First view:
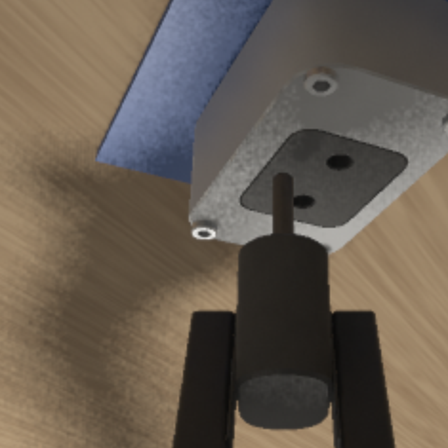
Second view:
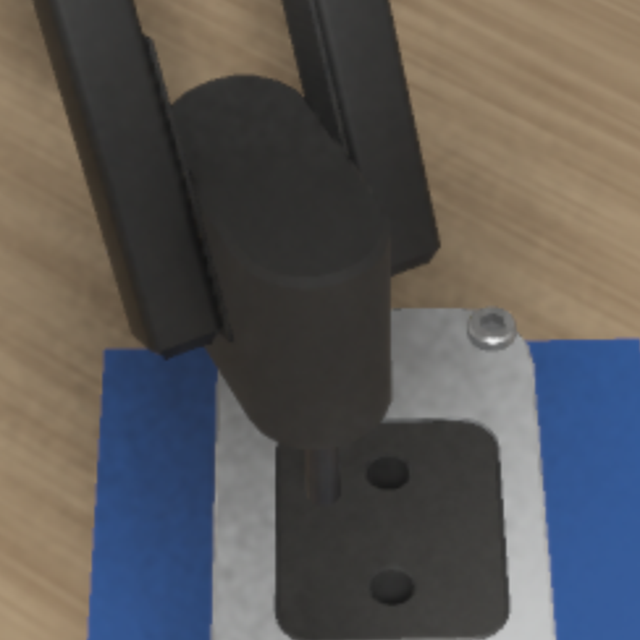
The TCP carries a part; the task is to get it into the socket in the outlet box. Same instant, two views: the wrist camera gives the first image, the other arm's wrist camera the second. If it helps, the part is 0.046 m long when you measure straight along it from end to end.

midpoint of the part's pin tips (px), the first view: (283, 200)
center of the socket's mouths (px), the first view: (320, 182)
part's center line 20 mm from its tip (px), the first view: (283, 282)
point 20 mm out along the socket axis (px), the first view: (323, 257)
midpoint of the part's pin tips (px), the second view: (291, 443)
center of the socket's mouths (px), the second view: (389, 527)
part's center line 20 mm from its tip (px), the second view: (284, 335)
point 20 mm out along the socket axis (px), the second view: (389, 427)
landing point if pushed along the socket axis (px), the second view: (295, 497)
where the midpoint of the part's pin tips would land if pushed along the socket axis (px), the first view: (282, 159)
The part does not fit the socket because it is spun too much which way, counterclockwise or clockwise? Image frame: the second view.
counterclockwise
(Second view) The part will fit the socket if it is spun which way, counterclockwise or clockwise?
clockwise
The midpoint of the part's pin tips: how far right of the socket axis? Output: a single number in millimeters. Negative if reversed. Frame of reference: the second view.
-12.3
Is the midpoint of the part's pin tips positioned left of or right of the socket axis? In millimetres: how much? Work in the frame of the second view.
left, 12.3 mm
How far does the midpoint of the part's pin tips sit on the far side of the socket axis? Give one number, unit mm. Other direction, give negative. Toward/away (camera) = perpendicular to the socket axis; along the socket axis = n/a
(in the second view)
5.5
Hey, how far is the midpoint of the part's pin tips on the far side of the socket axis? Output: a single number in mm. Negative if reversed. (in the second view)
5.5
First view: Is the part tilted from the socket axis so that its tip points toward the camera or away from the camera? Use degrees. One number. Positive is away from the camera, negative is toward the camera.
0
